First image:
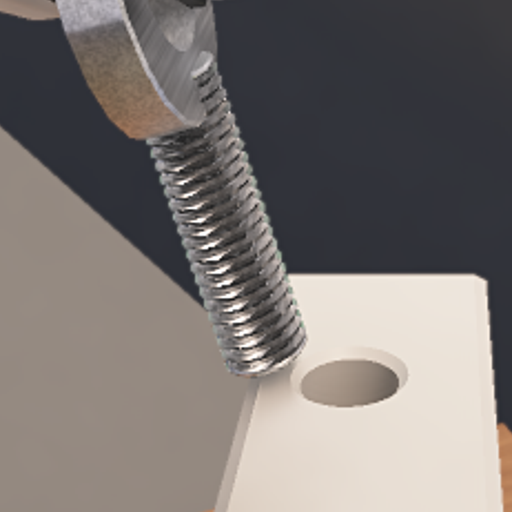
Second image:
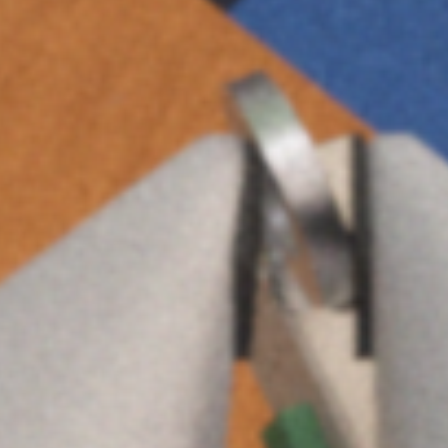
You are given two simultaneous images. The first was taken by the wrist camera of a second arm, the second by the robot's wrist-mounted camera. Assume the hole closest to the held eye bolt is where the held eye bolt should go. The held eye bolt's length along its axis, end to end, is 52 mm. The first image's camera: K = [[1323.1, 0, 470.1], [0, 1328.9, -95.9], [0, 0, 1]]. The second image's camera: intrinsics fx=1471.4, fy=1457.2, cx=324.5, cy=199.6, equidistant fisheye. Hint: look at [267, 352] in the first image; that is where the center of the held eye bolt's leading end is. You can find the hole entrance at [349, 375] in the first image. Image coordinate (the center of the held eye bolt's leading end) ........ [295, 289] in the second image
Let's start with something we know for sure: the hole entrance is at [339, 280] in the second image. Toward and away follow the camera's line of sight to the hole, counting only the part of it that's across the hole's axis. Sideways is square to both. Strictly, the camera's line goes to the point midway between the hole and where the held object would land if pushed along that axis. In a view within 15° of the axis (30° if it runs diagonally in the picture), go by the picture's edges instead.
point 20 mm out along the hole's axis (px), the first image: [348, 169]
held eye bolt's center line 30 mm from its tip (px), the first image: [166, 57]
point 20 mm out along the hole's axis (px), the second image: [372, 208]
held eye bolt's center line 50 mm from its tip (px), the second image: [286, 151]
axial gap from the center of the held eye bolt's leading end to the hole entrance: 2.4 mm
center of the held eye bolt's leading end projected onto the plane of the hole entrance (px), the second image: [292, 297]
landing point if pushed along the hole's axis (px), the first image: [268, 376]
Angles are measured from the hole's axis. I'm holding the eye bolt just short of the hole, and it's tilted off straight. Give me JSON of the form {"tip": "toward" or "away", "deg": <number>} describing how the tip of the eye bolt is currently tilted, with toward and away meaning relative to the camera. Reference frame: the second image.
{"tip": "away", "deg": 15}
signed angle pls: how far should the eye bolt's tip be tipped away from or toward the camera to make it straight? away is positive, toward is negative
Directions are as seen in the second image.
-15°
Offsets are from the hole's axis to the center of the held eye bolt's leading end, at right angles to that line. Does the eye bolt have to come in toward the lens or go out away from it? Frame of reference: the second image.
out
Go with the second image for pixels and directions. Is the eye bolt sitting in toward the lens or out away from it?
in
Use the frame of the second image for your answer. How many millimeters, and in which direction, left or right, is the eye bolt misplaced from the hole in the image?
5.1 mm, left
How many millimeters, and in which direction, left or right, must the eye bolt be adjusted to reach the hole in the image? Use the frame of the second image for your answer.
5.1 mm, right
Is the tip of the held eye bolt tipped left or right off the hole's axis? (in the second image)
right
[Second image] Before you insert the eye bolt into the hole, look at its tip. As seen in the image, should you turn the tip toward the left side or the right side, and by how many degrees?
The left side, 7 degrees
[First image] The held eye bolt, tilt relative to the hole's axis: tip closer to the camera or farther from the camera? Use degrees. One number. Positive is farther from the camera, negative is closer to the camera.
+3
